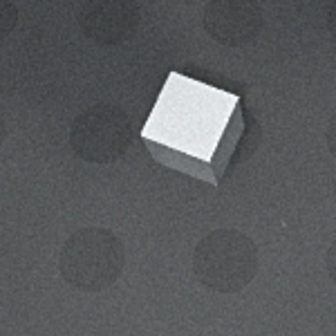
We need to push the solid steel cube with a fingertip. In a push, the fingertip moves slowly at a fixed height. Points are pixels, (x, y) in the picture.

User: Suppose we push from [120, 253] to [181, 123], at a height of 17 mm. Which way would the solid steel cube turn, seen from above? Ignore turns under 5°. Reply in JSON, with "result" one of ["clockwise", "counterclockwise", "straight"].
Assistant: {"result": "clockwise"}

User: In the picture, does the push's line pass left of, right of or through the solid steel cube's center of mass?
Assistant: Left of it

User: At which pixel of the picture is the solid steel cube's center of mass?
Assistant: [195, 130]

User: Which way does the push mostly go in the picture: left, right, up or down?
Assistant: up
